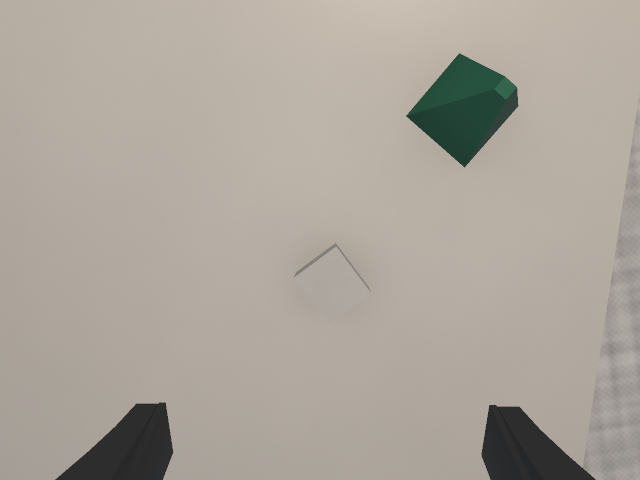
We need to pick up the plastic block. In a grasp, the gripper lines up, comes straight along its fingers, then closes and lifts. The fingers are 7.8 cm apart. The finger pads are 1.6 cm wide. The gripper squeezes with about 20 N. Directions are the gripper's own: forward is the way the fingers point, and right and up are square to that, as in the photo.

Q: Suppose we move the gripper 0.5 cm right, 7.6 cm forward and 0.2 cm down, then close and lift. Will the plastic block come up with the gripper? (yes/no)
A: yes

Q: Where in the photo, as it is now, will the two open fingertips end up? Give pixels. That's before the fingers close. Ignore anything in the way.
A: (241, 290) and (438, 291)

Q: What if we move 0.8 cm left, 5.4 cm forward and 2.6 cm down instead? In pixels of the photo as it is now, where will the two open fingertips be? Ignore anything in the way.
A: (202, 376) and (411, 377)

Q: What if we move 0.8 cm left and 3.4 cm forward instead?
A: (177, 348) and (426, 349)

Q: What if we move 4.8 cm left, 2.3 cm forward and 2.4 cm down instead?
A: (49, 432) and (298, 434)

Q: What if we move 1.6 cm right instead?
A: (234, 427) and (550, 430)

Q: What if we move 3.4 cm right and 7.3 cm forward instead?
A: (315, 289) and (516, 290)
